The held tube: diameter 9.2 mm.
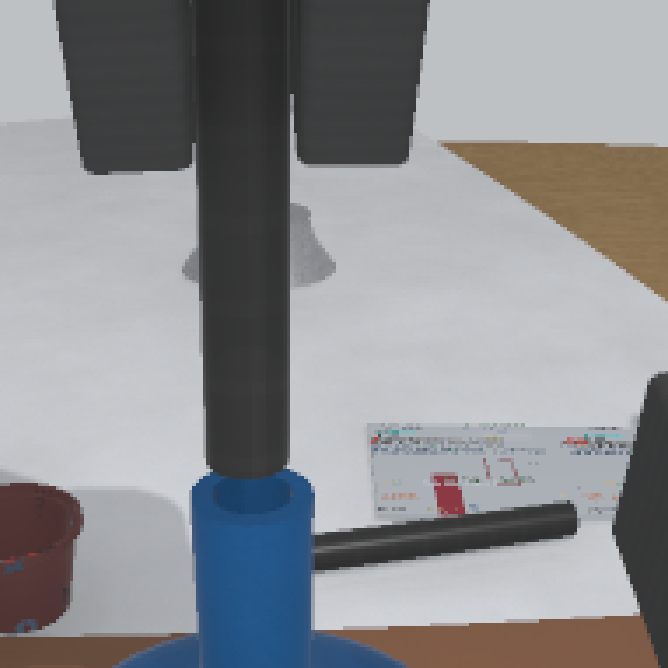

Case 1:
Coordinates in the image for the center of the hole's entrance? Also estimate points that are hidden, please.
(251, 493)
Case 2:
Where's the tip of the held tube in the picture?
(247, 459)
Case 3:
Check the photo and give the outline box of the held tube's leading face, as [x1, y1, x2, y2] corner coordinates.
[205, 440, 289, 479]
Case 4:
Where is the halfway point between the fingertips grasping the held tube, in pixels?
(243, 101)
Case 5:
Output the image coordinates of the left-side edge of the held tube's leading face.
(205, 460)
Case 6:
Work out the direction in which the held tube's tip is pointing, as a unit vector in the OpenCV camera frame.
[0.02, 0.86, 0.50]
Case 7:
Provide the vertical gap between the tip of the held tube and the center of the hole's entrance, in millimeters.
9.2 mm
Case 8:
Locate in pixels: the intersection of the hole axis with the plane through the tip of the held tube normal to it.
(250, 424)
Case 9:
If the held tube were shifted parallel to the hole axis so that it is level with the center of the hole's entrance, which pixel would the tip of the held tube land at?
(249, 530)
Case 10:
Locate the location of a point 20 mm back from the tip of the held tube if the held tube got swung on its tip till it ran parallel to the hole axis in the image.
(242, 284)
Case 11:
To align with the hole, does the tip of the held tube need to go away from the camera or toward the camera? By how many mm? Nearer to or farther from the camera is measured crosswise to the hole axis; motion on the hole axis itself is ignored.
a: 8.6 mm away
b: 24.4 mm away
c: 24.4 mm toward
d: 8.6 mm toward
a
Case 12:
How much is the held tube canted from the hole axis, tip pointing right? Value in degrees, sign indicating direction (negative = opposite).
-1
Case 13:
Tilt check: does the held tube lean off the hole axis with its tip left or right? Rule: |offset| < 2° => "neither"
neither
